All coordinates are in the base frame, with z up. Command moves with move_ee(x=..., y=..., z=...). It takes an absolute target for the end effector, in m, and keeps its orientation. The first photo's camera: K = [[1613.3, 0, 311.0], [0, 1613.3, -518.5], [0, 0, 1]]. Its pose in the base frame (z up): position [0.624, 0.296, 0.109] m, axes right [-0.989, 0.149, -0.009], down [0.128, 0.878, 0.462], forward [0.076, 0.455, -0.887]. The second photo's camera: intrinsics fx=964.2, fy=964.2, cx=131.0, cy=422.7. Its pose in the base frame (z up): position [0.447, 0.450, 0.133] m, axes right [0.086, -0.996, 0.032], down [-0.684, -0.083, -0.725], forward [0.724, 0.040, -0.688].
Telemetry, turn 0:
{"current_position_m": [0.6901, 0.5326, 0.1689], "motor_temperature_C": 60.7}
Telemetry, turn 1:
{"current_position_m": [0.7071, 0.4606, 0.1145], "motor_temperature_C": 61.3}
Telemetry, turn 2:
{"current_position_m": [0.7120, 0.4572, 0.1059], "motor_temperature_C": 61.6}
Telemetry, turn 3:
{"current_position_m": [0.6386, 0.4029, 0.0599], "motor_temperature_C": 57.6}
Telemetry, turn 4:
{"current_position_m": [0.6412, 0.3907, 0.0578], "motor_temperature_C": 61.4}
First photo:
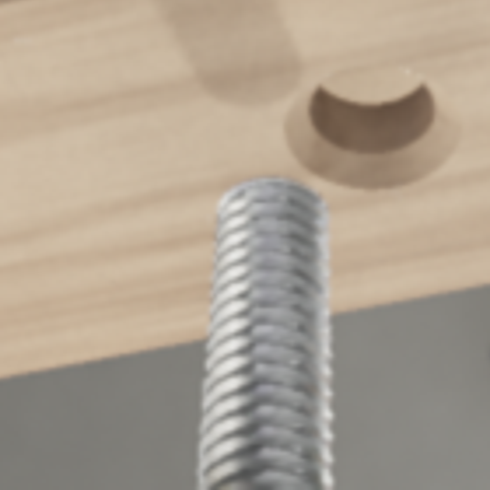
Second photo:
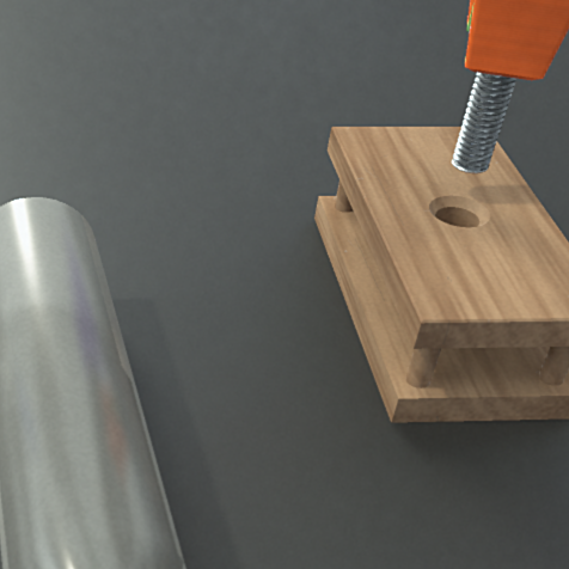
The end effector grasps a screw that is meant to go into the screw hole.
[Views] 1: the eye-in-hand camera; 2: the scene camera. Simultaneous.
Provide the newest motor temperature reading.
61.4 C
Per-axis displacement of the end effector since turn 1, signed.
[-0.0659, -0.0699, -0.0567]
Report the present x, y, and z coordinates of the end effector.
[0.6412, 0.3907, 0.0578]
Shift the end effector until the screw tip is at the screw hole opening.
move_ee(x=0.6343, y=0.3921, z=0.0505)
